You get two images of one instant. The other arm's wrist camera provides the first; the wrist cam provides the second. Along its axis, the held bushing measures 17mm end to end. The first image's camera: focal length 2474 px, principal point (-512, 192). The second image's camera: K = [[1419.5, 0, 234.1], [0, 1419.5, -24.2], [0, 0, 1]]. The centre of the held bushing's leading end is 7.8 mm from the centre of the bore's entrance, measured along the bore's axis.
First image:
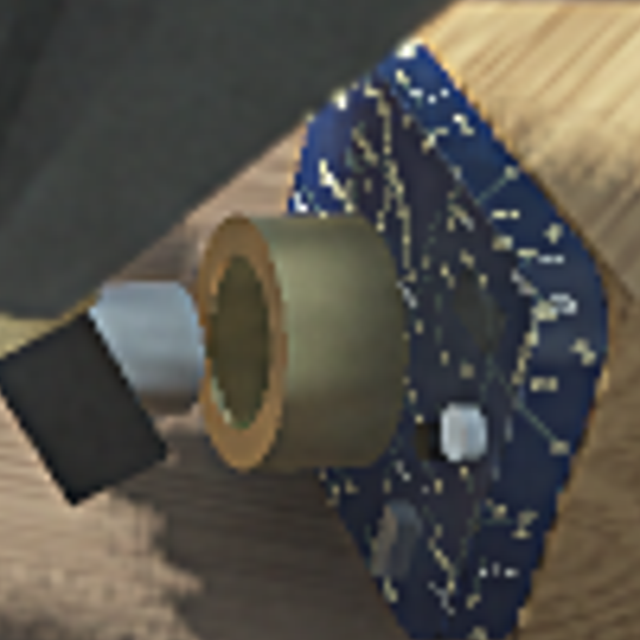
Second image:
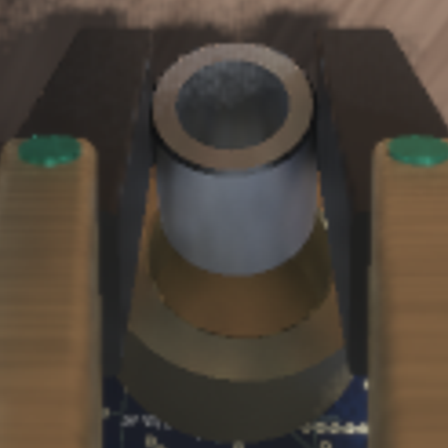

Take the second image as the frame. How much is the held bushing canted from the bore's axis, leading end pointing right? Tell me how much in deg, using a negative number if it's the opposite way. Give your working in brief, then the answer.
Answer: Leading end at (238, 207)
10 mm back along its center line: (234, 149)
If it were straight, that would be at (244, 149)
The difference has a component of 9.4 px left
At about 10.23 px/mm, that's 9.4 / 10.23 = 0.9 mm
Its tail end leans asin(0.9 / 10) = 5° that way, so its leading end points right
Answer: 5

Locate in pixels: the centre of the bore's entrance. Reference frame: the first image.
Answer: (237, 341)

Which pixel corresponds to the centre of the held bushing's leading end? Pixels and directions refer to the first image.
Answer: (174, 348)

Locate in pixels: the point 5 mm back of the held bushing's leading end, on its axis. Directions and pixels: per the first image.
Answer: (134, 351)

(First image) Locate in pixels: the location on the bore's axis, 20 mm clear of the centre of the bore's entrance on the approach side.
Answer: (71, 343)

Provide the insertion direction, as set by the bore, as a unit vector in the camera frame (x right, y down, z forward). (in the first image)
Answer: [1.00, 0.00, 0.07]

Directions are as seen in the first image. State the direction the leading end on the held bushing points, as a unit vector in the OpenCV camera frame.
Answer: [0.99, -0.06, 0.14]

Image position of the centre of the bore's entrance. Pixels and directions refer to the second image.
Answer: (241, 250)

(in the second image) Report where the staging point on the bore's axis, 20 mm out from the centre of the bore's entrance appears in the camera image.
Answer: (254, 138)

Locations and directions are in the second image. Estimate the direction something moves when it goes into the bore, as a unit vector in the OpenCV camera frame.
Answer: [-0.06, 0.68, 0.73]

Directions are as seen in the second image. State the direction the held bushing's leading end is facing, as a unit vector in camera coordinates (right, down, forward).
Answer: [0.03, 0.69, 0.73]

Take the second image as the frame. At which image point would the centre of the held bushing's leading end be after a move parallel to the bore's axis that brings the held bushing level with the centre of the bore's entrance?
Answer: (233, 248)

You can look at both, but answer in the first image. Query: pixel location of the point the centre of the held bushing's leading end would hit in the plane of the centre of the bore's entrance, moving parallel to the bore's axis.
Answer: (238, 347)
